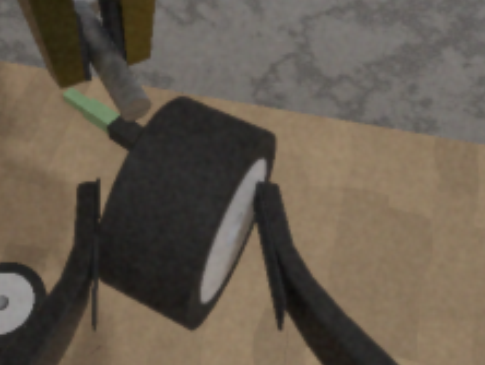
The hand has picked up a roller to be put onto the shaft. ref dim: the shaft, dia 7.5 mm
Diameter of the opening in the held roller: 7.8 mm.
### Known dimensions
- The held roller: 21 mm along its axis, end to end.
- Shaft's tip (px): (136, 109)
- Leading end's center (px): (145, 187)
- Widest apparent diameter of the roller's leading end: 203 px
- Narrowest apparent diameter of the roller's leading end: 58 px
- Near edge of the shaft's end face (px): (132, 101)
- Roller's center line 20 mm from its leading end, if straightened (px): (190, 266)
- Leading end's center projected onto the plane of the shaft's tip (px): (109, 123)
